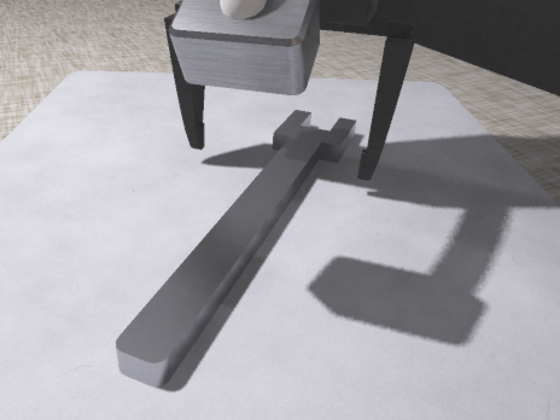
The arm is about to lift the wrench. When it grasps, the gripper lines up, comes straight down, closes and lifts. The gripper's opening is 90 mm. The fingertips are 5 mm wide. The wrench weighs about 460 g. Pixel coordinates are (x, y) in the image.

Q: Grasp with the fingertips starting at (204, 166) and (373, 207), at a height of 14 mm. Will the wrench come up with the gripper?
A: No
